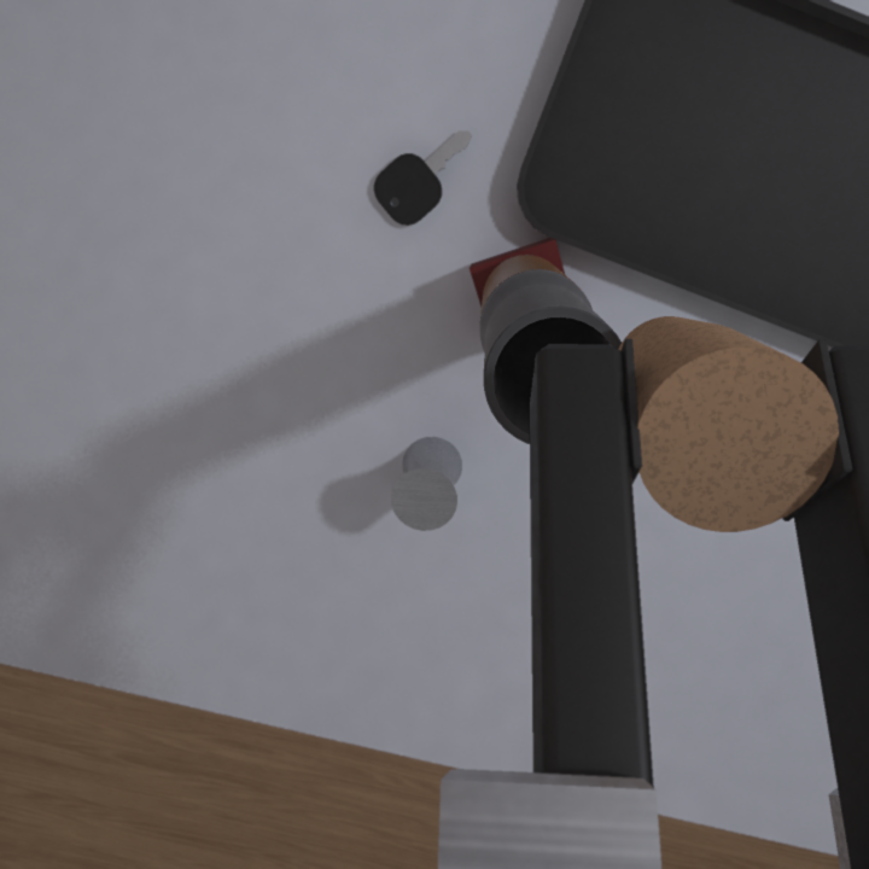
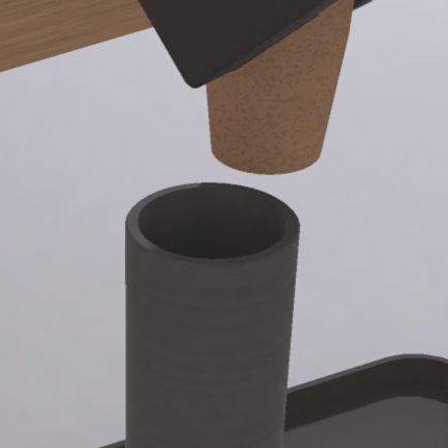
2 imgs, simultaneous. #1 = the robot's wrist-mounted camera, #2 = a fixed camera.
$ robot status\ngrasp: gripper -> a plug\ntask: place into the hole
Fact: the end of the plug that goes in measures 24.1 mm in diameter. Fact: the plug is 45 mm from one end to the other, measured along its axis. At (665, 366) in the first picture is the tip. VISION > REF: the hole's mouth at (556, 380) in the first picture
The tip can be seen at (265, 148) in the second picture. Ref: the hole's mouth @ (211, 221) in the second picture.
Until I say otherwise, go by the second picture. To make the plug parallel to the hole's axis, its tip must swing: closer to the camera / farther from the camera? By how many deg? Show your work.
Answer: If it were straight, the plug would be seen about 64° from end-on
It's seen about 62° from end-on
Its back end leans 64 - 62 = 2° closer to the camera, so its tip points farther from the camera
Final answer: 2° closer
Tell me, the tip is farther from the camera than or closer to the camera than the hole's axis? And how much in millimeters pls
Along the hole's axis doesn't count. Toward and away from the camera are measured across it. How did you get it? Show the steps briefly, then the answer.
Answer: The second picture: tip at (265, 148), hole at (211, 221)
The first picture: tip at (665, 366), hole at (556, 380)
Let g be the gap along the axis, d the offset away from the second picture's camera, and s the offset to the right in the second picture
s ≈ 8.5 mm
In the second picture it looks 13.1 mm out along the axis: 0.87 g + 0.49 d - 0.01 s = 13.1
In the first picture it looks 19.8 mm across the axis (right is positive): 0.97 d + 0.23 s = 19.8
Solving: g = 4.8 mm, d = 18.4 mm
Final answer: 18.4 mm farther
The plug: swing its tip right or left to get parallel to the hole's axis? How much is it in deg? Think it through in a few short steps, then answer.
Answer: Tip at (265, 148)
10 mm back along its center line: (269, 97)
If it were straight, that would be at (268, 96)
The difference has a component of 0.6 px right
At about 5.95 px/mm, that's 0.6 / 5.95 = 0.1 mm
Its back end leans asin(0.1 / 10) = 1° that way, so its tip points left
Final answer: 1° right
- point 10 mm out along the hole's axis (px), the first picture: (560, 391)
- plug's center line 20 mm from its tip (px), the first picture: (690, 393)
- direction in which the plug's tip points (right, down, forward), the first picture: [0.09, -0.31, 0.95]
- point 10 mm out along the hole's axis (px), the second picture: (213, 168)
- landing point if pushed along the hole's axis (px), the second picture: (264, 173)
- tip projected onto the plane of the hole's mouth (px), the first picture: (659, 361)
